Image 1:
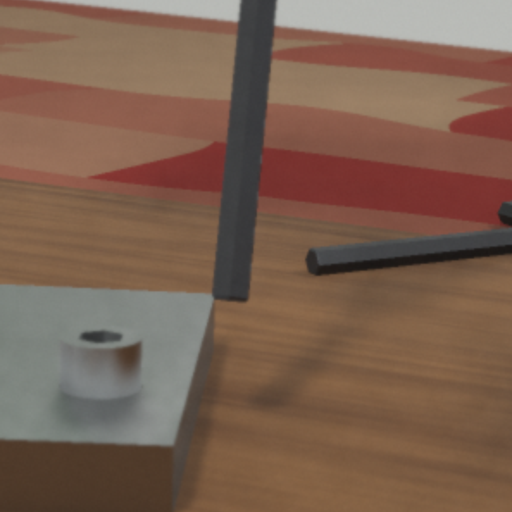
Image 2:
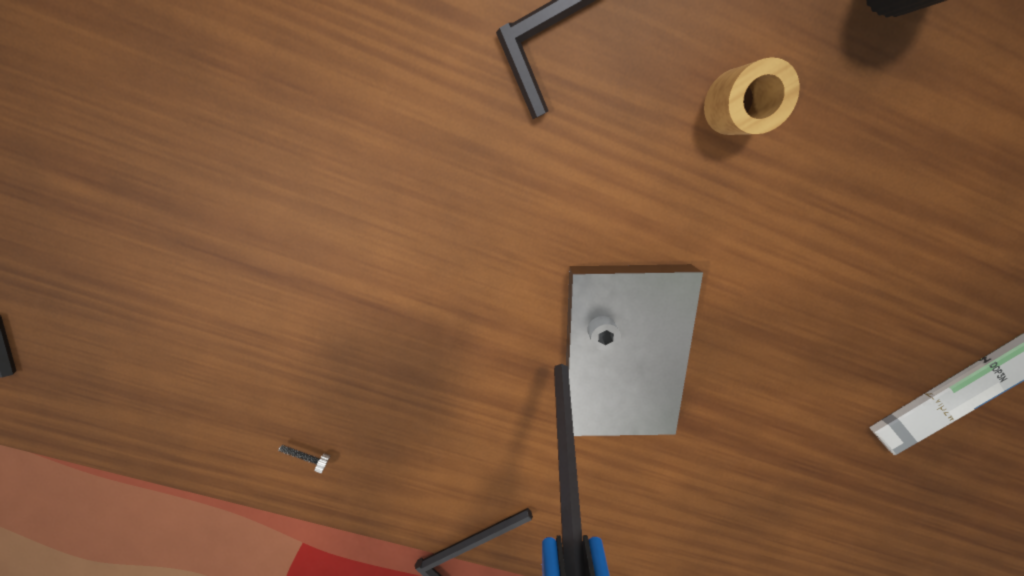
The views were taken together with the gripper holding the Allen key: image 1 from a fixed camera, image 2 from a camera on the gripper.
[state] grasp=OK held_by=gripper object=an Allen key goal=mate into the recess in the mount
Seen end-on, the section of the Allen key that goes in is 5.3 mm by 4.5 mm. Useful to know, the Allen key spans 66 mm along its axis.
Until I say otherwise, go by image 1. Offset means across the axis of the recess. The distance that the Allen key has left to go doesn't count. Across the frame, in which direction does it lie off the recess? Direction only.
right
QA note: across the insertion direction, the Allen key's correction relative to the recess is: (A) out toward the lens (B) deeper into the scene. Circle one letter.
A
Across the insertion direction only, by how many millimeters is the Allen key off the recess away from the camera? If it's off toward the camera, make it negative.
+8.2 mm
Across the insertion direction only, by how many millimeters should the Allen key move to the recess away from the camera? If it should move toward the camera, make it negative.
-8.2 mm
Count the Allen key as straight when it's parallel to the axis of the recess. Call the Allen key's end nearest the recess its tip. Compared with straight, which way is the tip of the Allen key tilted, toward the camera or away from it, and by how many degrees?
Toward the camera, 20°
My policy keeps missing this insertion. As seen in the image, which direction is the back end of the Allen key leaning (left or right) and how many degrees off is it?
Right, 5 degrees
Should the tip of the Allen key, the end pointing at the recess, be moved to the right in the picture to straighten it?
Yes
